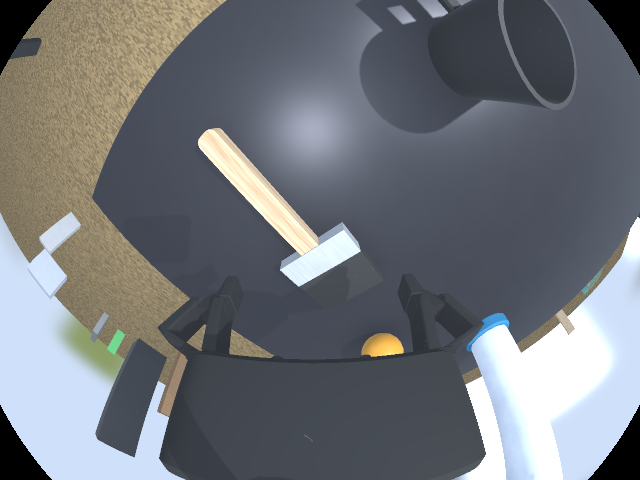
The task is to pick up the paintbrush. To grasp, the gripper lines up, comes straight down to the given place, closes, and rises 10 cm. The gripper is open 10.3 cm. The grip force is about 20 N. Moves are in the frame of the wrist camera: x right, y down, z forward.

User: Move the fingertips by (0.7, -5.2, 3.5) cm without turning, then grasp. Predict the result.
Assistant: A finger hits the paintbrush on the way in.

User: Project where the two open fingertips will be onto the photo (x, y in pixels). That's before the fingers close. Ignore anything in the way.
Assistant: (264, 211) and (393, 210)

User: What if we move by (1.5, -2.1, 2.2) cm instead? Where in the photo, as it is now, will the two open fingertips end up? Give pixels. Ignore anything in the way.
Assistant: (270, 251) and (409, 249)

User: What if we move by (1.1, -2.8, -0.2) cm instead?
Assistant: (255, 243) and (417, 241)

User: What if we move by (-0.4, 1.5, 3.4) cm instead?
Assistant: (251, 295) and (379, 293)

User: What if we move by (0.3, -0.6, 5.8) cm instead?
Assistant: (265, 266) and (380, 264)
